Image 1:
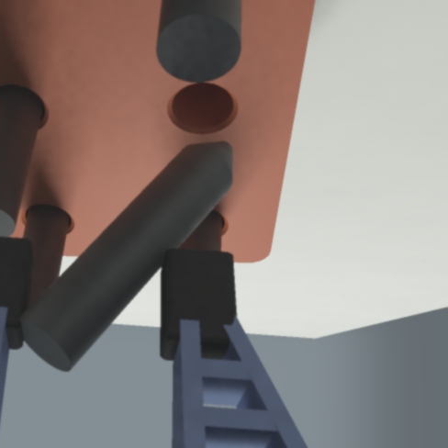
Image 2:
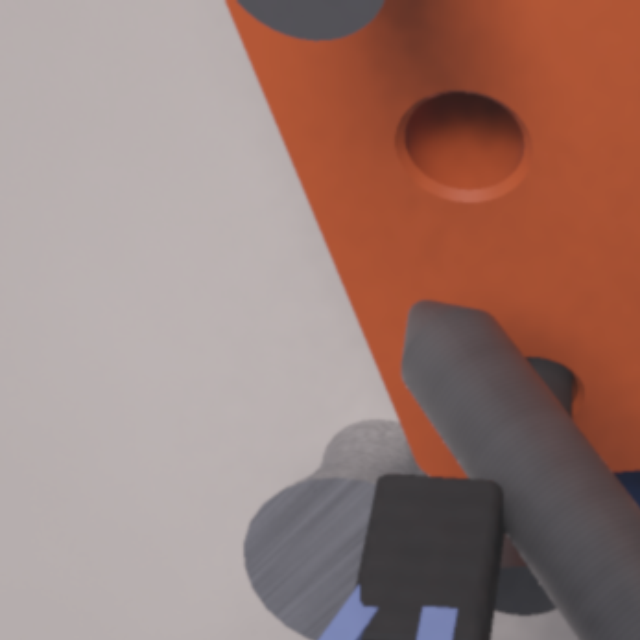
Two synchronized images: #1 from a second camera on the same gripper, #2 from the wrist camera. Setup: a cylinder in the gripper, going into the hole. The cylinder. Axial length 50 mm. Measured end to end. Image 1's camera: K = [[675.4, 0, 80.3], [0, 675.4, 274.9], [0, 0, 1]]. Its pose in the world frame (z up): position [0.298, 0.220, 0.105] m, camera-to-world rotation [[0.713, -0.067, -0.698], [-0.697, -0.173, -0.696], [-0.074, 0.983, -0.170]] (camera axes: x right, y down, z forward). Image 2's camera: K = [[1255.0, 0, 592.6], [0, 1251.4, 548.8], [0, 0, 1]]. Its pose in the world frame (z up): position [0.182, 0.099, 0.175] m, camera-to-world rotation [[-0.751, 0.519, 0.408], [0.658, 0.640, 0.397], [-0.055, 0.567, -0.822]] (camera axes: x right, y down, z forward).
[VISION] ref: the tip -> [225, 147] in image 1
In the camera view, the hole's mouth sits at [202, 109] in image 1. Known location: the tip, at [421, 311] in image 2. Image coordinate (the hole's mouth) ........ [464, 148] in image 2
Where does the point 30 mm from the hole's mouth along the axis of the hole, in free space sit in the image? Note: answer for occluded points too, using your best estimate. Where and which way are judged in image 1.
[195, 230]
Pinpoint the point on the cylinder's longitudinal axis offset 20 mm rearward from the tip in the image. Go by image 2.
[519, 447]
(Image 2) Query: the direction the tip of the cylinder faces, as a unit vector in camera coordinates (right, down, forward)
[-0.51, -0.72, 0.47]
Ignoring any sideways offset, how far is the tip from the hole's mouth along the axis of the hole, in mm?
16.1 mm
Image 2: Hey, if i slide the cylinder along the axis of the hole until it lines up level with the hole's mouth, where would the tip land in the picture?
[433, 200]
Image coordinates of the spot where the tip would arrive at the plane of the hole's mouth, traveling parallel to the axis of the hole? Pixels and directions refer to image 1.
[227, 85]
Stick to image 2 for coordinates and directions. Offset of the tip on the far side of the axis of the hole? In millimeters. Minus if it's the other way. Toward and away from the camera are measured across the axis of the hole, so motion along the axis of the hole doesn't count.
7.3
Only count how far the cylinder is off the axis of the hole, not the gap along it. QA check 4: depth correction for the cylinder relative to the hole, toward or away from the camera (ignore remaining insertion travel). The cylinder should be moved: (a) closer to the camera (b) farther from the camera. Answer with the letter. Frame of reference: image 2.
a
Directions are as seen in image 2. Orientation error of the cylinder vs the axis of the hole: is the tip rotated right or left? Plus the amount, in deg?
left, 30.6°
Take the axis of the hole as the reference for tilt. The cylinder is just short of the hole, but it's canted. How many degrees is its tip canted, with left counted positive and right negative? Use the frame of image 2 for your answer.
+30.6°
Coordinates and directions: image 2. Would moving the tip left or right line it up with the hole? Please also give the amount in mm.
right, 2.6 mm
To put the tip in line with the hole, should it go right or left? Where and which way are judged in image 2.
right
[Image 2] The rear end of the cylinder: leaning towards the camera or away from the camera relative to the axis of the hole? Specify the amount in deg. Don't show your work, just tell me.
towards, 6.2°
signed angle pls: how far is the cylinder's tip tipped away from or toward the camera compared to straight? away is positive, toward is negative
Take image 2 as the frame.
+6.2°
